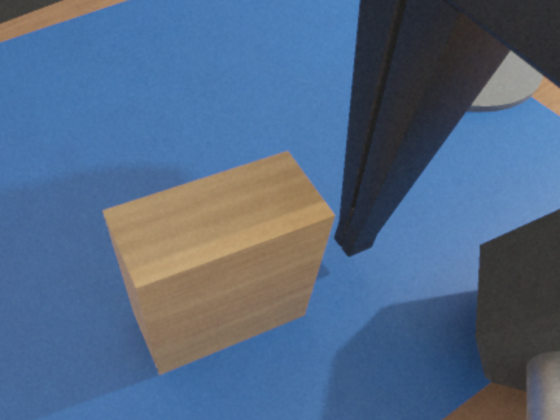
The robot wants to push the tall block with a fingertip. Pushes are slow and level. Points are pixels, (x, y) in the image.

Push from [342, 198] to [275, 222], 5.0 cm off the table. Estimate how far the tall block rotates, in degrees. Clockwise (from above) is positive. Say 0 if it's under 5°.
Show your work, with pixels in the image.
In the image, it goes mostly left.
The center of mass is at [219, 271]. Projected to the push's height, it's at [219, 242].
The push's line passes through the center of mass.
Pushing left, through the center of mass, slides it with almost no turn.
Answer: 0
